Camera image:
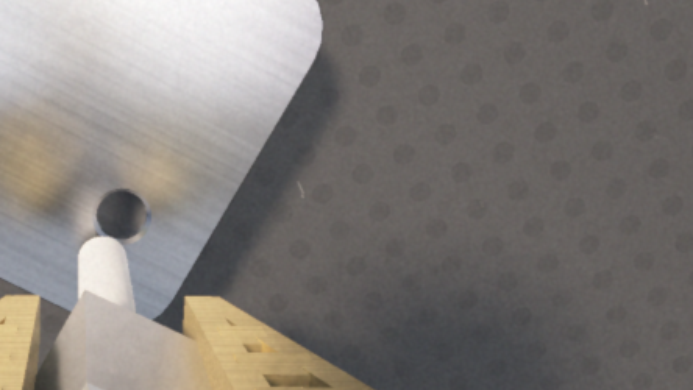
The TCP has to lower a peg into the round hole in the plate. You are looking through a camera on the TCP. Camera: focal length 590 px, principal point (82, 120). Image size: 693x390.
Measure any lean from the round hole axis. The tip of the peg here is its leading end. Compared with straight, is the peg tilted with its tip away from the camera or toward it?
It's tilted with its tip toward the camera.
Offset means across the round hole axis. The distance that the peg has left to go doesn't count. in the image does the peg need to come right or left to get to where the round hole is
right
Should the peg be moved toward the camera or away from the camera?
toward the camera
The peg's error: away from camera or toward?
Away from the camera.
